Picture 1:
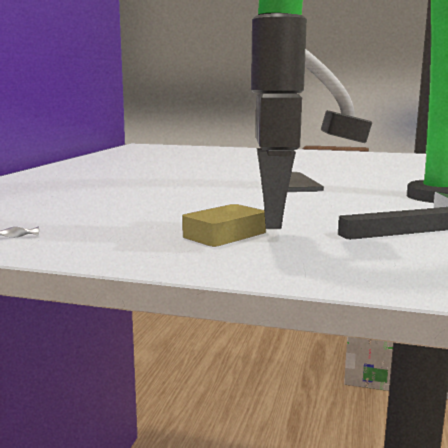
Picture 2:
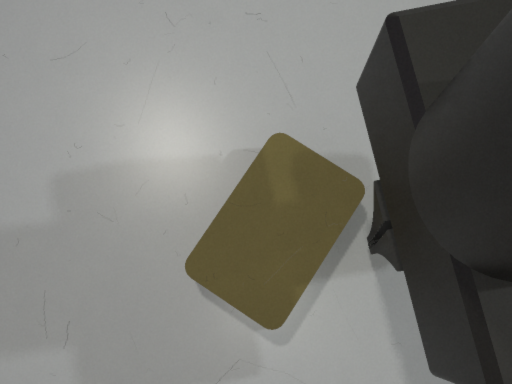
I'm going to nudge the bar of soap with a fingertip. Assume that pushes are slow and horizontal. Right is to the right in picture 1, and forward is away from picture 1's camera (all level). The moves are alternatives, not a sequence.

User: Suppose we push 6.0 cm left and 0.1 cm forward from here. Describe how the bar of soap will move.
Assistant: It slides, and turns clockwise by about 25° (seen from above).

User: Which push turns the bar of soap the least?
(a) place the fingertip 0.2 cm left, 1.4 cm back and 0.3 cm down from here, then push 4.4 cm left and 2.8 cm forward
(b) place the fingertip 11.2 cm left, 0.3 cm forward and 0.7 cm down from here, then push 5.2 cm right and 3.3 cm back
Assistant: (a)

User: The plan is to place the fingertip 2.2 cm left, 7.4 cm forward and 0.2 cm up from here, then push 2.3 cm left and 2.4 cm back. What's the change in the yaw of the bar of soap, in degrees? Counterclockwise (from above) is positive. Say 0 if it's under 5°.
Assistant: 13

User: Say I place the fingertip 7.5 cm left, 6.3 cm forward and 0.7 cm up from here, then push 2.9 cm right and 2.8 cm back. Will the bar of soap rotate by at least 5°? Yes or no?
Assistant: Yes

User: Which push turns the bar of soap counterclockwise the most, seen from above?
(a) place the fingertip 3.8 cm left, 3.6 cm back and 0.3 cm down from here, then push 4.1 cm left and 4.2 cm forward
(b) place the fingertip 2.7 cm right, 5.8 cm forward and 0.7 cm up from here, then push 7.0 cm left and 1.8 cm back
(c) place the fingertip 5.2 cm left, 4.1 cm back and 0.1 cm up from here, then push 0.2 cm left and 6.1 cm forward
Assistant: (b)

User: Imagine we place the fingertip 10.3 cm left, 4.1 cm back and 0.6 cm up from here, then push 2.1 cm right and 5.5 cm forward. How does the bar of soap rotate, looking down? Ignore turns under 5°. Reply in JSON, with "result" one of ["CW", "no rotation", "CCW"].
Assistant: {"result": "CW"}

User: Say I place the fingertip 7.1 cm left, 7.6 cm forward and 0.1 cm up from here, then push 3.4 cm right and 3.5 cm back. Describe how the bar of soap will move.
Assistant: It slides, and turns clockwise by about 25° (seen from above).

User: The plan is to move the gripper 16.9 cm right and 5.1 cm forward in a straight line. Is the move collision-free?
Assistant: No

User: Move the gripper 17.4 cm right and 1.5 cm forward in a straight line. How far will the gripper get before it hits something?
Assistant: About 6.8 cm
